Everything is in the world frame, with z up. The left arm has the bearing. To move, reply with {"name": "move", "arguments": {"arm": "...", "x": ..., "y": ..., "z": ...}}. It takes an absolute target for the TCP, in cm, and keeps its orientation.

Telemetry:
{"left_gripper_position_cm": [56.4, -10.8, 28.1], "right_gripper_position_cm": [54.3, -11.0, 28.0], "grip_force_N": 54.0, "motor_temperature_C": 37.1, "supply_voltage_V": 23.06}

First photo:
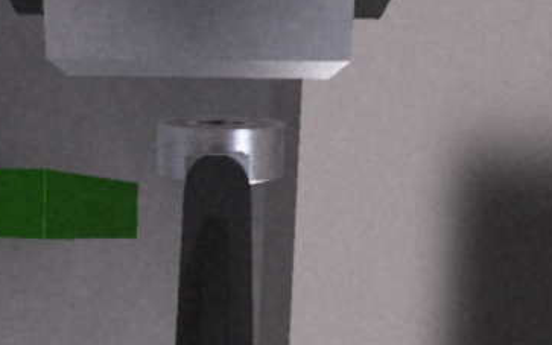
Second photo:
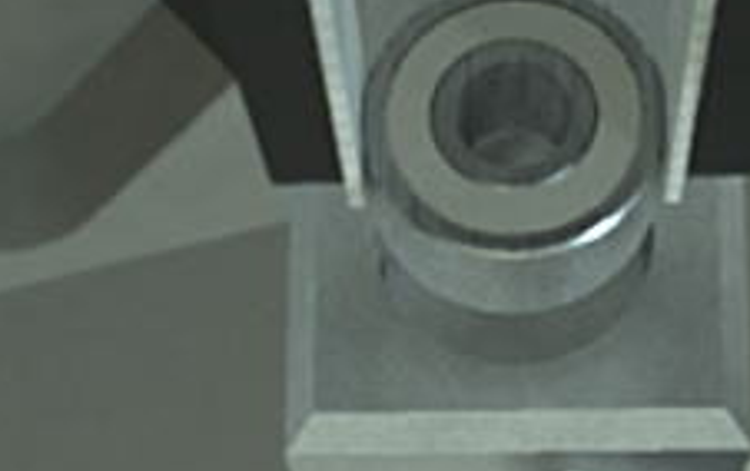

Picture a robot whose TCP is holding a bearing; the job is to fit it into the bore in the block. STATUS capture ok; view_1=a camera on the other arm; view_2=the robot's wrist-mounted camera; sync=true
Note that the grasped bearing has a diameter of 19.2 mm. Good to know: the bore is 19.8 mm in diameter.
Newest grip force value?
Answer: 54.0 N
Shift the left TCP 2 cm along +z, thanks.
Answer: {"name": "move", "arguments": {"arm": "left", "x": 56.4, "y": -10.8, "z": 30.1}}
